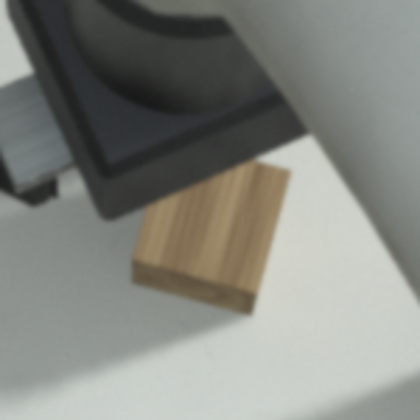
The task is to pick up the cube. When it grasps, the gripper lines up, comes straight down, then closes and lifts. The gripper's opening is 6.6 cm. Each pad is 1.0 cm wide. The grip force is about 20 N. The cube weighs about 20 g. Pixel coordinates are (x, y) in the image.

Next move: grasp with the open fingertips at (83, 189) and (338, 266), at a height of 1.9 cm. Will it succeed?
Yes
